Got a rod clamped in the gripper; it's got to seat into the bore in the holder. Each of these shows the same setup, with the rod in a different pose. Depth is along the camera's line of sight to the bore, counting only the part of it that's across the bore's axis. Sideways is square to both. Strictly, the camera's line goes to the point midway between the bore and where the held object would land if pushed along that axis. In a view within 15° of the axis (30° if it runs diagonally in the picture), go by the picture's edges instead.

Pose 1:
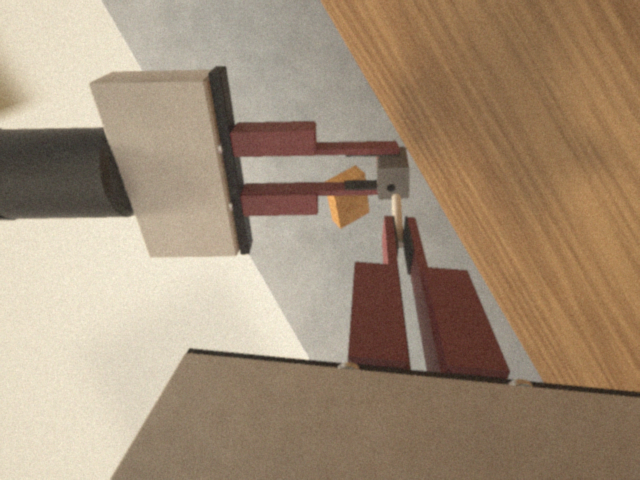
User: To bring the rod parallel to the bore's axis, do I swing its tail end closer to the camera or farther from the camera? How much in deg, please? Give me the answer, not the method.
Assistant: farther, 2.7°
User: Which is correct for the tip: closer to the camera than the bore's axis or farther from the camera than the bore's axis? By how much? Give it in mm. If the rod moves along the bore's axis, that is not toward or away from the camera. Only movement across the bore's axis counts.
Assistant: closer, 0.6 mm
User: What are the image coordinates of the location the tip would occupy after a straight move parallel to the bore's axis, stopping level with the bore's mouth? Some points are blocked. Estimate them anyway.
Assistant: (395, 186)
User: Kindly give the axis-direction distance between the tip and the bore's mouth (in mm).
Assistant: 11.6 mm

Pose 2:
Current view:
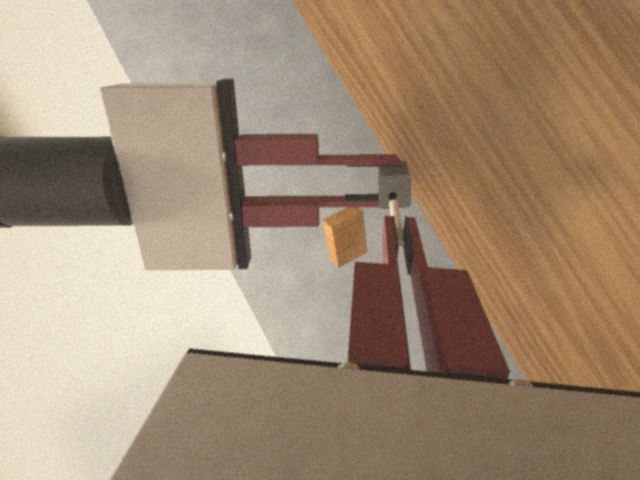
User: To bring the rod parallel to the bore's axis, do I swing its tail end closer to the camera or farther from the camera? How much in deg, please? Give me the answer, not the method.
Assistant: 0.0°
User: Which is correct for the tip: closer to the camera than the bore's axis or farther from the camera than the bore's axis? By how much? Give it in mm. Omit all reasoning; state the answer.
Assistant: 0.0 mm
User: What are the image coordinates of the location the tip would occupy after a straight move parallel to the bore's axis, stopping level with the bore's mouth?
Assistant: (392, 196)
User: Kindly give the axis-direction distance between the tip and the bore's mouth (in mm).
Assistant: 10.3 mm

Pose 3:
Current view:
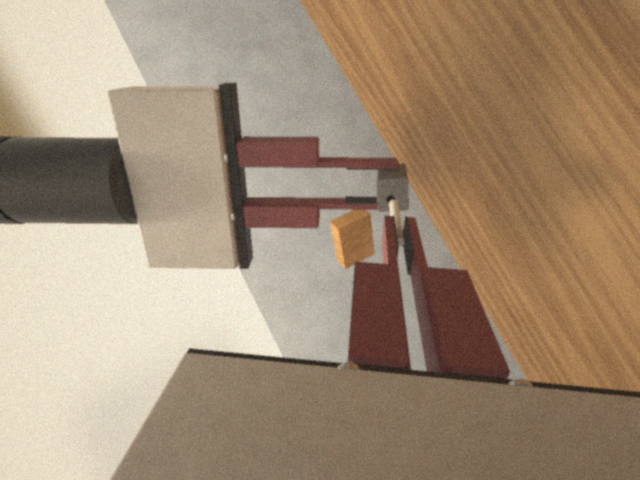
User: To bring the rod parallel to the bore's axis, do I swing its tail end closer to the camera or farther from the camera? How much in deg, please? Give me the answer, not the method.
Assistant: closer, 0.4°
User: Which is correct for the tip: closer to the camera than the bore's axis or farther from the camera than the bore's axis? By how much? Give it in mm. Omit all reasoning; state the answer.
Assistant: closer, 2.0 mm
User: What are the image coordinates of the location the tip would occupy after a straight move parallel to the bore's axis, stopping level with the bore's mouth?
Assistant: (393, 195)
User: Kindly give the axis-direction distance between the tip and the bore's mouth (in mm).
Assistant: 11.5 mm

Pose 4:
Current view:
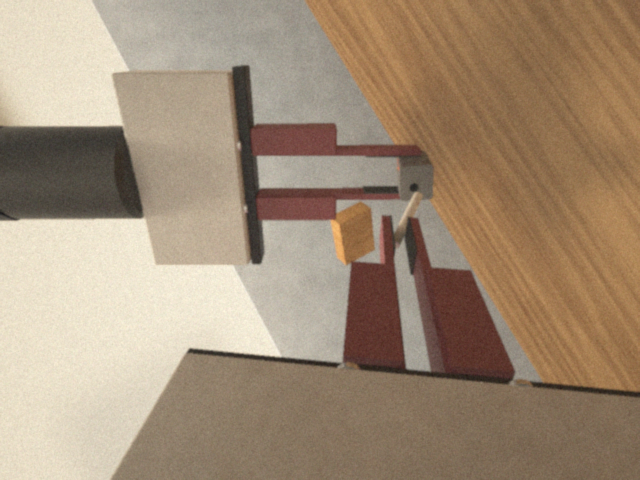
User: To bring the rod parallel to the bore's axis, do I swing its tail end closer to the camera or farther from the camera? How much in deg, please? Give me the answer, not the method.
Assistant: closer, 2.6°
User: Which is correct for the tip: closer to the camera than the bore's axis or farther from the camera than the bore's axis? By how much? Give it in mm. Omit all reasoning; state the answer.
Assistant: farther, 1.6 mm
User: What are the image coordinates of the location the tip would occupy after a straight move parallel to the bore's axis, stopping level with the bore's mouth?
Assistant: (416, 189)
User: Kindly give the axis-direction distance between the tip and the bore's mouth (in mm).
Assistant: 8.2 mm

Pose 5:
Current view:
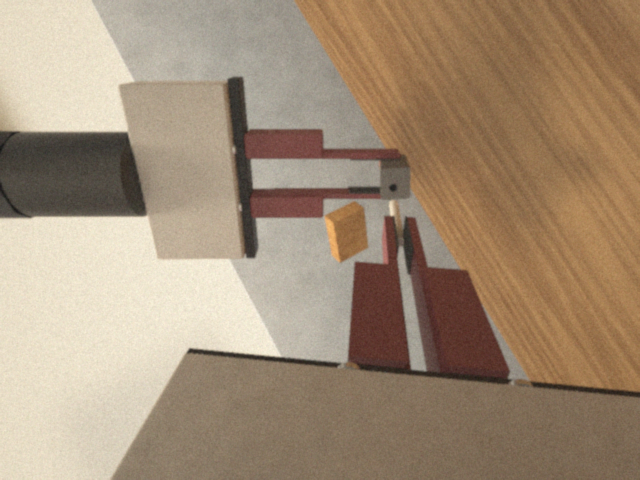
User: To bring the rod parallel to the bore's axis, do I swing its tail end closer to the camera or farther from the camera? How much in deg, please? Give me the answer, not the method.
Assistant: 0.0°
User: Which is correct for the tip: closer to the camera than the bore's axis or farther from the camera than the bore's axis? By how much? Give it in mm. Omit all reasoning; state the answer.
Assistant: closer, 0.3 mm
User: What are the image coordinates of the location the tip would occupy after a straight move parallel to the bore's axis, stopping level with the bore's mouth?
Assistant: (391, 187)
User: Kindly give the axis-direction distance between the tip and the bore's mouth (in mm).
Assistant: 23.8 mm

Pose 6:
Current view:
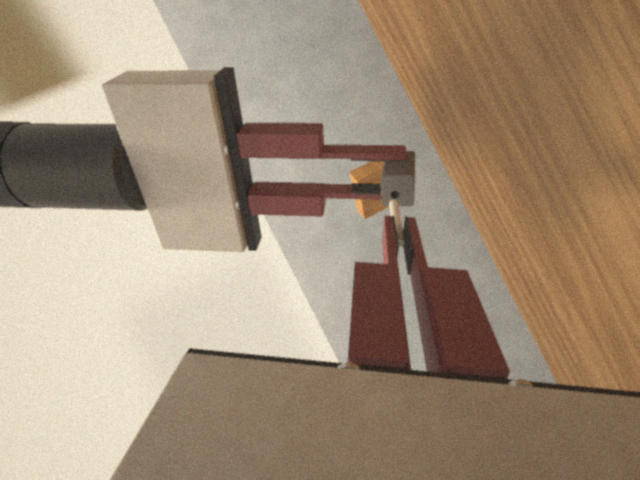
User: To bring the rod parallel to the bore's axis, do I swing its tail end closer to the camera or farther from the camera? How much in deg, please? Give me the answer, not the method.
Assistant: farther, 11.7°
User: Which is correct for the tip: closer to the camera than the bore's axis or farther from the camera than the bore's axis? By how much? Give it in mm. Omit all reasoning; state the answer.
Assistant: farther, 1.1 mm
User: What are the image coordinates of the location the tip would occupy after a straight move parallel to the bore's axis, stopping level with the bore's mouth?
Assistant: (394, 196)
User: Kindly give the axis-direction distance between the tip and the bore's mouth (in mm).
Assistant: 6.5 mm

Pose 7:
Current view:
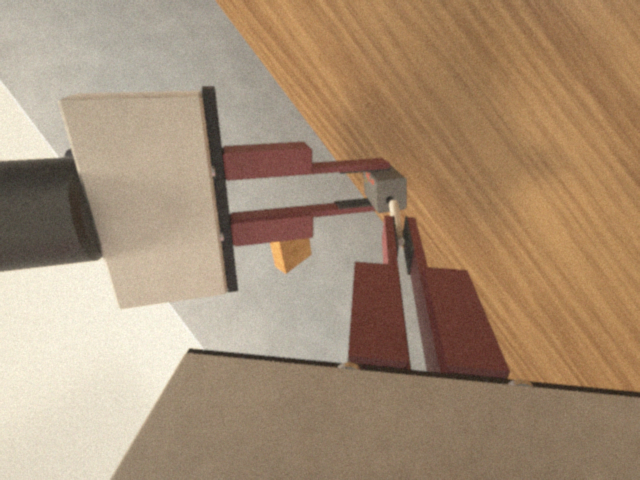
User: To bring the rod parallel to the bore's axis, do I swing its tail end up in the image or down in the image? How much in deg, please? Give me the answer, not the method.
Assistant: 0.0°
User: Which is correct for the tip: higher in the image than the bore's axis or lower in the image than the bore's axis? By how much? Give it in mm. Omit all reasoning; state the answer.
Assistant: higher, 2.2 mm
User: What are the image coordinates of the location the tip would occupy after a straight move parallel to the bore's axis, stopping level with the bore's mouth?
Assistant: (387, 196)
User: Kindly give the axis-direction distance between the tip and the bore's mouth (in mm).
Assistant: 10.7 mm

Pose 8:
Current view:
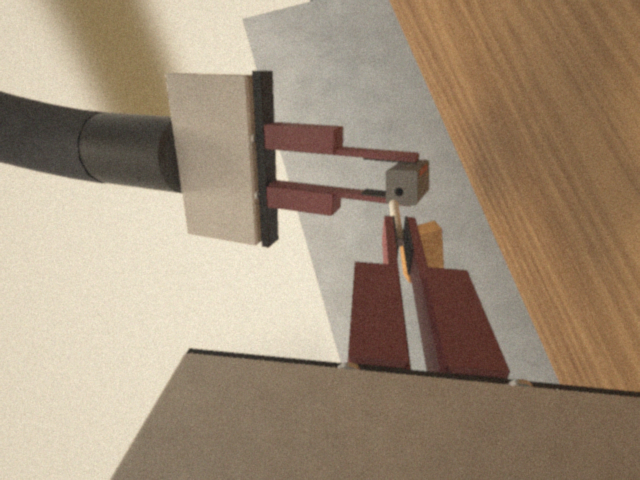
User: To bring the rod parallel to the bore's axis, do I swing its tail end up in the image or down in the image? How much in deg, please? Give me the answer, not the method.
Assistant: up, 3.1°
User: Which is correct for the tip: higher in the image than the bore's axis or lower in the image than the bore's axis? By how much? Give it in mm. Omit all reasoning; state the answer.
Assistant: lower, 4.1 mm
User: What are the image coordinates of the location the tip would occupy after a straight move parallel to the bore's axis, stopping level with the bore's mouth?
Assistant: (397, 199)
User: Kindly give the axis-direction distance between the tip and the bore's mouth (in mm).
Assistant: 7.2 mm
